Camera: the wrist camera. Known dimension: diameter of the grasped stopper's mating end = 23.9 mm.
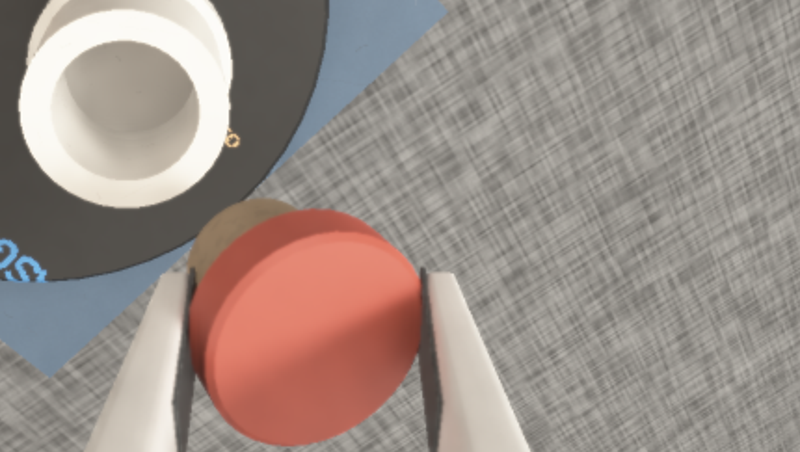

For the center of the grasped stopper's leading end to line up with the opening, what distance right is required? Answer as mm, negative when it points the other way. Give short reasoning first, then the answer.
Leading end at [252, 262], opening at [126, 112]
Gap along the axis ≈ 15.1 mm
Pushed straight in, it lands at [246, 224]
Its miss has a component of 112.7 px right
Scale that way ≈ 5.97 px/mm
Offset = 112.7 / 5.97 = 18.9 mm
So: -18.9

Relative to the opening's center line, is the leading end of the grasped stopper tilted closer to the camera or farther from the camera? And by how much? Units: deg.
2 deg closer

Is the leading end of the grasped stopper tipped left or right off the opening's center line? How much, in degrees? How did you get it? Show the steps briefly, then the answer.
Leading end at [252, 262]
20 mm back along its center line: [302, 321]
If it were straight, that would be at [264, 323]
The difference has a component of 39.0 px right
At about 6.98 px/mm, that's 39.0 / 6.98 = 5.6 mm
Its back end leans asin(5.6 / 20) = 16° that way, so its leading end points left
So: 16 deg left

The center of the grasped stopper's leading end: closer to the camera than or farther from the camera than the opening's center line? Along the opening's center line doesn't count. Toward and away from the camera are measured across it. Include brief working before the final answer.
Leading end at [252, 262], opening at [126, 112]
Gap along the axis ≈ 15.1 mm
Pushed straight in, it lands at [246, 224]
Its miss has a component of 119.5 px farther from the camera
Scale that way ≈ 5.55 px/mm
Offset = 119.5 / 5.55 = 21.5 mm
So: Farther

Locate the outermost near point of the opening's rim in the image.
[120, 40]

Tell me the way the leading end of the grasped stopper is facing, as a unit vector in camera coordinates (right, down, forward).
[-0.40, -0.35, 0.85]

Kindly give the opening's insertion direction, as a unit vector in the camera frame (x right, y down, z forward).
[-0.13, -0.34, 0.93]

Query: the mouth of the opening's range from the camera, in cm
17.3 cm

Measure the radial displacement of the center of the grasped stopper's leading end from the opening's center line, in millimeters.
28.6
